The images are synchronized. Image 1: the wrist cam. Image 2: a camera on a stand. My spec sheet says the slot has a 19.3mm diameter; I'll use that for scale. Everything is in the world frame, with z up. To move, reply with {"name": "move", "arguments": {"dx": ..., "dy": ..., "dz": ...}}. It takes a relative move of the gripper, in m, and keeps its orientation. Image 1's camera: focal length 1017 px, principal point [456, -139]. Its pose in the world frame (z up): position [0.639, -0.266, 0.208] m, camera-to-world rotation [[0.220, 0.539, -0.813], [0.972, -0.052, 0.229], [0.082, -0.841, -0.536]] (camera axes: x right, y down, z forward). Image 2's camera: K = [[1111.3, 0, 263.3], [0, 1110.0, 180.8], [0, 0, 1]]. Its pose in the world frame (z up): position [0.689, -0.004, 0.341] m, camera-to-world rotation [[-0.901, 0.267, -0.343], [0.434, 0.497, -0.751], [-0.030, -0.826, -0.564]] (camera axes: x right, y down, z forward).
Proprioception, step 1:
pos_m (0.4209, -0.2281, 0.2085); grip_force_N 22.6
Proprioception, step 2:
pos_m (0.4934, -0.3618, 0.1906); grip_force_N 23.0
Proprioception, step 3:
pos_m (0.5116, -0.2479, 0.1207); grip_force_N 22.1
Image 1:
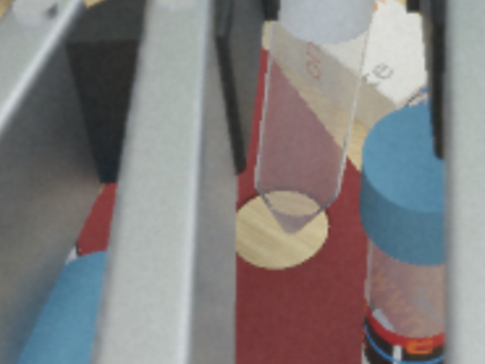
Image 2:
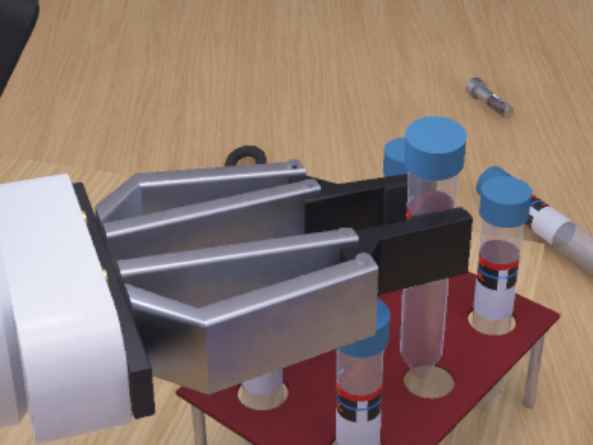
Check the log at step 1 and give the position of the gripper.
(0.4209, -0.2281, 0.2085)

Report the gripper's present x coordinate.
0.5116 m
